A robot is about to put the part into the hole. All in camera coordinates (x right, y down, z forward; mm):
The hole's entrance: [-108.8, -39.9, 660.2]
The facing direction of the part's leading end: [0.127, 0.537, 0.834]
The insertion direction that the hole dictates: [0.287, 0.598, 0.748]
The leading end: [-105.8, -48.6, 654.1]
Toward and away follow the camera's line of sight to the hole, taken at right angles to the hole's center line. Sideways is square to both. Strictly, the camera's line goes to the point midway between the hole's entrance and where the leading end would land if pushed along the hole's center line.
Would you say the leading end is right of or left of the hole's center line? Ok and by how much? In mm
Right, 6.5 mm
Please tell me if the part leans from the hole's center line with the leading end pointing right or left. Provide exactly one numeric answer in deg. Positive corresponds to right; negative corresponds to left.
-5
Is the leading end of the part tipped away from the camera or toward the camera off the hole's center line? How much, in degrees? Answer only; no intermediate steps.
Away, 10°
